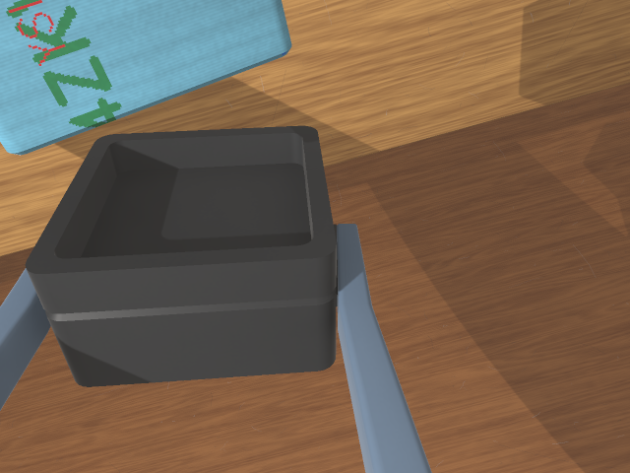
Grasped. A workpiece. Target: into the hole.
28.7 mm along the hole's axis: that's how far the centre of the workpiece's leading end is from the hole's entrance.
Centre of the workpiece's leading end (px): [137, 59]
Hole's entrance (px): [197, 185]
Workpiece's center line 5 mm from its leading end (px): [126, 34]
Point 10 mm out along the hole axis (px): [190, 144]
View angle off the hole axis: 60°
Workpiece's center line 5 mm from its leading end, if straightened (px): [131, 33]
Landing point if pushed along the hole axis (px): [164, 187]

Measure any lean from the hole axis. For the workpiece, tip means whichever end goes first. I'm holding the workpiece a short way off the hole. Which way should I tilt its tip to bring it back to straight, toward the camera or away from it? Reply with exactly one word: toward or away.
toward

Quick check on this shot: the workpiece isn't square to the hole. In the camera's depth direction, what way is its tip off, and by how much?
Away from the camera, 2°

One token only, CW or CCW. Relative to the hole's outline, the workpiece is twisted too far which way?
CCW

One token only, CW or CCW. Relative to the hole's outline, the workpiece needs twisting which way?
CW

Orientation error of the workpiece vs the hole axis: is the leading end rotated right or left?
Right

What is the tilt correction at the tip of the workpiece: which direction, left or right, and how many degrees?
Left, 11°

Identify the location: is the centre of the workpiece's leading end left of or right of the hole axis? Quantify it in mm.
7 mm left

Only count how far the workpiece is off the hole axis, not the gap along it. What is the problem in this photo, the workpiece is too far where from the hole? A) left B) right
A
